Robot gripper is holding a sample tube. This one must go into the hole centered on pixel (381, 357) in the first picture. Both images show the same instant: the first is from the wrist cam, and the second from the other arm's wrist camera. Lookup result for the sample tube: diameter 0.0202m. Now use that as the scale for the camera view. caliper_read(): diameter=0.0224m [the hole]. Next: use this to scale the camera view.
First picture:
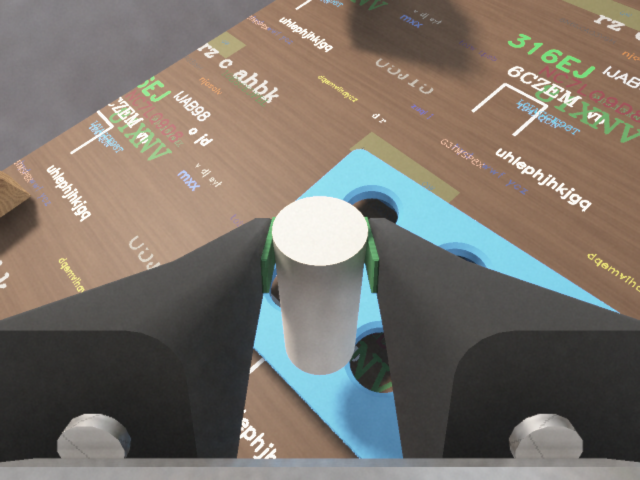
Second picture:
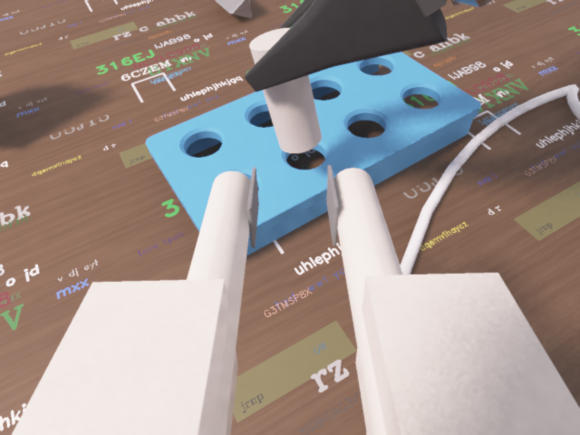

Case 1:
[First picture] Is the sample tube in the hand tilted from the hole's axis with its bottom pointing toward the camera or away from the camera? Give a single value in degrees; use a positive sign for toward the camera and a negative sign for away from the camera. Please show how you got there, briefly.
If it were straight, the sample tube would be seen about 19° from end-on
It's seen about 29° from end-on
Its back end leans 29 - 19 = 10° away from the camera, so its bottom points toward the camera
Answer: 10
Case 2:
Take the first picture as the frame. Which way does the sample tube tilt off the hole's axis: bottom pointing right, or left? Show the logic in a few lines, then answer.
Bottom at (320, 344)
30 mm back along its center line: (320, 281)
If it were straight, that would be at (305, 304)
The difference has a component of 17.5 px right
At about 4.19 px/mm, that's 17.5 / 4.19 = 4.2 mm
Its back end leans asin(4.2 / 30) = 8° that way, so its bottom points left
Answer: Left
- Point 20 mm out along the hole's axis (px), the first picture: (381, 338)
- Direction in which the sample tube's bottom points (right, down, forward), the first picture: [0.00, 0.67, 0.74]
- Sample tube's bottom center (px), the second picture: (300, 142)
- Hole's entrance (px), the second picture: (305, 152)
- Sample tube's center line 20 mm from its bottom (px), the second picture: (291, 104)
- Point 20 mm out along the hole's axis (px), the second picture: (304, 123)
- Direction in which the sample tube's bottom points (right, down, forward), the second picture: [0.23, 0.71, 0.66]
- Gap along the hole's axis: 24.1 mm
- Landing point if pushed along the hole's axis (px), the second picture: (302, 177)
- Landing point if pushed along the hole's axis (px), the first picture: (328, 366)
